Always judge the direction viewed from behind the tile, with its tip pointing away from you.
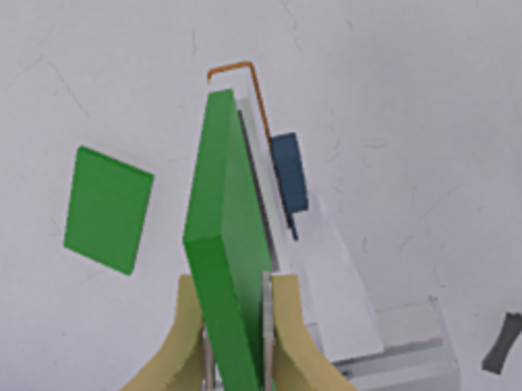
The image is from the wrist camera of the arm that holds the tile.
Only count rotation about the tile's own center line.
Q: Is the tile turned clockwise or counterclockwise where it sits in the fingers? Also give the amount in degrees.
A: counterclockwise, 12 deg
